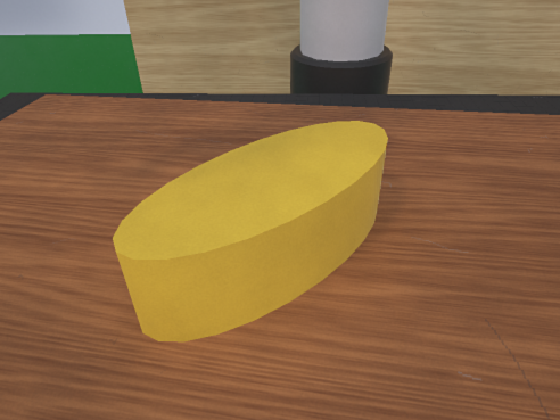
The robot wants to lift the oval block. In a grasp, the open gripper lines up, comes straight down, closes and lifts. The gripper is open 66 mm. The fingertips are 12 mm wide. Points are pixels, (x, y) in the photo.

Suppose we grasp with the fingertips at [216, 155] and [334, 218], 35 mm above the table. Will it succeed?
Yes.
